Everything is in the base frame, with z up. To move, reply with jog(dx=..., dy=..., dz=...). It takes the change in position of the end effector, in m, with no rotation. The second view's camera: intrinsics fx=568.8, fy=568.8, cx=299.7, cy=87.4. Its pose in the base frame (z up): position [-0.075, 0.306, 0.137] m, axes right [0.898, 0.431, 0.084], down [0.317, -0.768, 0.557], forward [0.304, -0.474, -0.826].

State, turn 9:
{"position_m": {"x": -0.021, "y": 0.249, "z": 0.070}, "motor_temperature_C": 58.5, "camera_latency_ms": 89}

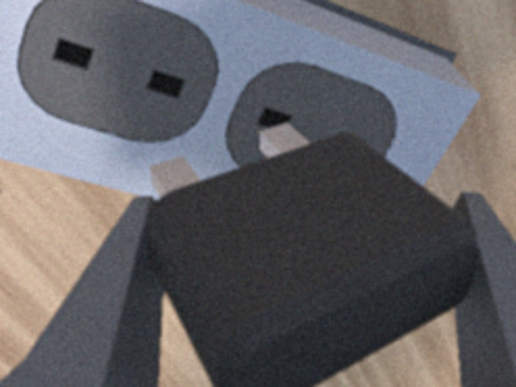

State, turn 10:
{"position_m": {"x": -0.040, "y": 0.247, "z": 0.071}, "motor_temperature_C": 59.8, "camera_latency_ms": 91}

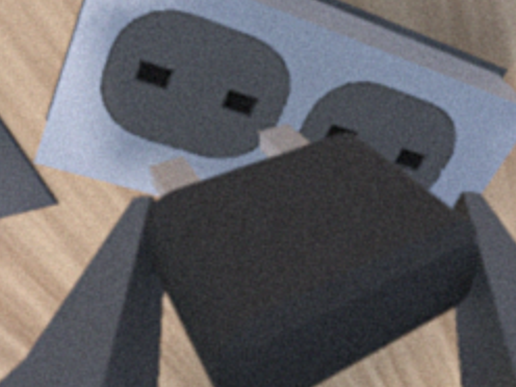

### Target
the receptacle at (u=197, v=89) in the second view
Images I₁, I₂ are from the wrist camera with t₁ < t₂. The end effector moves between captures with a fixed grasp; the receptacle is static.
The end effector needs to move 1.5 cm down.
jog(dx=0.000, dy=0.000, dz=-0.015)
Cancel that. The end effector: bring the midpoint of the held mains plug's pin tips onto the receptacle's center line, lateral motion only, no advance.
jog(dx=-0.004, dy=-0.005, dz=0.001)
